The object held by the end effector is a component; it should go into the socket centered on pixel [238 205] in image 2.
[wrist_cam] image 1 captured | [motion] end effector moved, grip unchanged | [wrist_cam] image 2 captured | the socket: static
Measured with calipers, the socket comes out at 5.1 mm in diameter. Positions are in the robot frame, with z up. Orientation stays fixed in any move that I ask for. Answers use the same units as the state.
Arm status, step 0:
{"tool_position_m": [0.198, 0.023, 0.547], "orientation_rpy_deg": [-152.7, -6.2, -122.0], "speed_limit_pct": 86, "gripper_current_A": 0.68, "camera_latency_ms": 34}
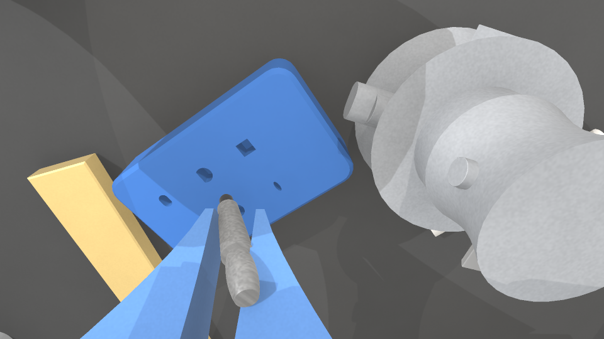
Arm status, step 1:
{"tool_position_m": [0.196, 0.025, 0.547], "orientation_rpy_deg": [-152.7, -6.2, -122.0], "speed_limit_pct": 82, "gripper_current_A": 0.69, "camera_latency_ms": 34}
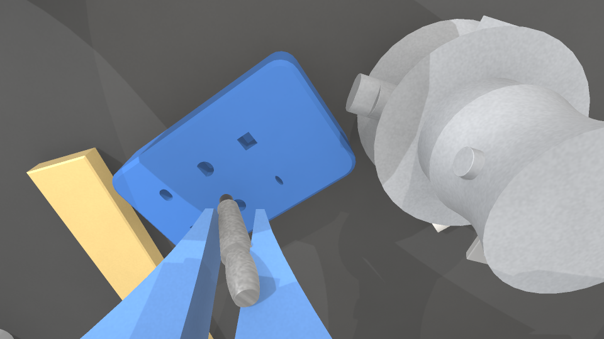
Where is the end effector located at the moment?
[0.196, 0.025, 0.547]
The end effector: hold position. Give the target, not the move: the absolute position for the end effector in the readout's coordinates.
[0.196, 0.025, 0.547]
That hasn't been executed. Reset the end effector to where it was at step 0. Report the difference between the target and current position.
[0.002, -0.002, 0.000]
